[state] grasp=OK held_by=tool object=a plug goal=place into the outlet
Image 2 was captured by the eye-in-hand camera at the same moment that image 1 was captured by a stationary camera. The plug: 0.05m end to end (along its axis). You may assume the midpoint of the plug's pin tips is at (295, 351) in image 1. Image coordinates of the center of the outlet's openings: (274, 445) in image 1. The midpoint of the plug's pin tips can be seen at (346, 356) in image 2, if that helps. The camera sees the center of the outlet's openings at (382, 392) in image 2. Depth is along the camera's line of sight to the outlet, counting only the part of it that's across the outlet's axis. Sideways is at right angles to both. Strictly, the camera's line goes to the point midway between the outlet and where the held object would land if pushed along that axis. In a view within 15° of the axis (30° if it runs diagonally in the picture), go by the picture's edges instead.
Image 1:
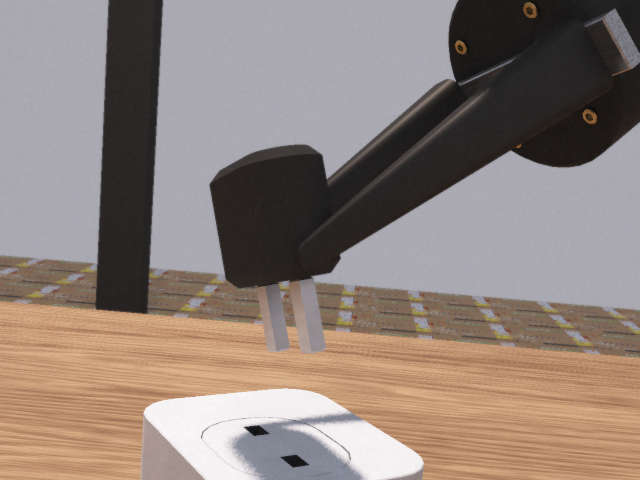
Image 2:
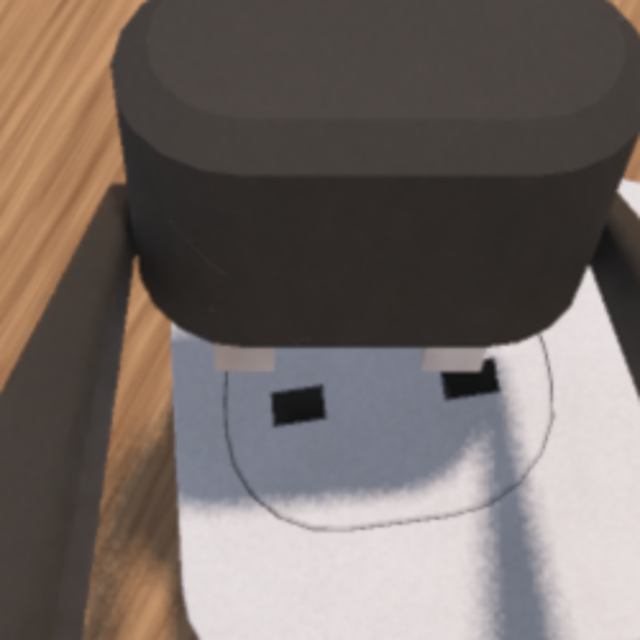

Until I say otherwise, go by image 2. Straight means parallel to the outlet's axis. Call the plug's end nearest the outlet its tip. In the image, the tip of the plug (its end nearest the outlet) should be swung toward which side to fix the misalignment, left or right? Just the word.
right
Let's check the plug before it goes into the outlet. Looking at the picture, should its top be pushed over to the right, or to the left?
Left
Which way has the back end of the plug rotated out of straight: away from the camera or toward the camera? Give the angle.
Away from the camera, 2°
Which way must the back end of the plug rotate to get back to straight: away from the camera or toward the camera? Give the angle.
Toward the camera, 2°
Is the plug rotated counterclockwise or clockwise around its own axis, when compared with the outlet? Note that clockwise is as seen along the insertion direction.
Clockwise
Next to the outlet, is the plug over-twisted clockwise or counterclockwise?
clockwise
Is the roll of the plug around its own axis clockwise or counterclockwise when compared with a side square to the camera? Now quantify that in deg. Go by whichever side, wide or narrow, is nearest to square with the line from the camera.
Counterclockwise, 8°
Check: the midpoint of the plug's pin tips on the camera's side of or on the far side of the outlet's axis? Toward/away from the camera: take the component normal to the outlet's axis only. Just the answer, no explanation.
Camera's side
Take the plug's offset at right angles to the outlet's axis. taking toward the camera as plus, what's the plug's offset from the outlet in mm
+4 mm
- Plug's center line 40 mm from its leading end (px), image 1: (268, 197)
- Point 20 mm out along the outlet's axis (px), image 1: (280, 369)
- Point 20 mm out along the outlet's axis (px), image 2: (353, 337)
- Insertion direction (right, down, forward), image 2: [0.25, 0.42, 0.87]
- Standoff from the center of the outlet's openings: 25 mm
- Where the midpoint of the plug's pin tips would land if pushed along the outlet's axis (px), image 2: (384, 422)
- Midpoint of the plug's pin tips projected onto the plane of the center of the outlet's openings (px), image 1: (288, 443)
